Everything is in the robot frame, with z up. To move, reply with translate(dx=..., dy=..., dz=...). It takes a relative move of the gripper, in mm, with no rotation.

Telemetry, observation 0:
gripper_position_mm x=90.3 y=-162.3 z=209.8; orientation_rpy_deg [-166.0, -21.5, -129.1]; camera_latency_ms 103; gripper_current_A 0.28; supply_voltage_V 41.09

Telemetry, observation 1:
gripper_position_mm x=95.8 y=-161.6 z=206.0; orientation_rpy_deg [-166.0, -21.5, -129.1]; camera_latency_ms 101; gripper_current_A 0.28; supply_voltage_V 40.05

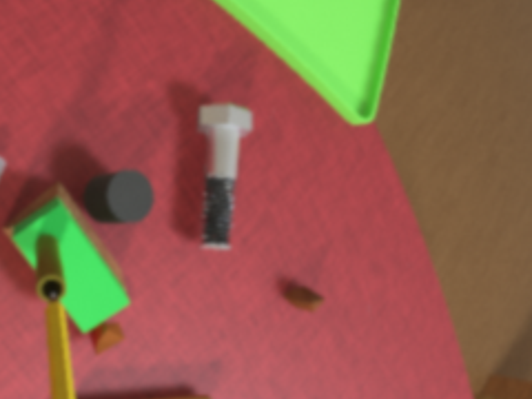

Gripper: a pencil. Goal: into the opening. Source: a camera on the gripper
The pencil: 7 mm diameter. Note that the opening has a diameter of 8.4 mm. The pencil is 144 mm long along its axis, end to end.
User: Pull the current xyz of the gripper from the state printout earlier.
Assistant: x=95.8 y=-161.6 z=206.0

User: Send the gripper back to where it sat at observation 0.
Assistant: translate(dx=-5.5, dy=-0.7, dz=3.8)
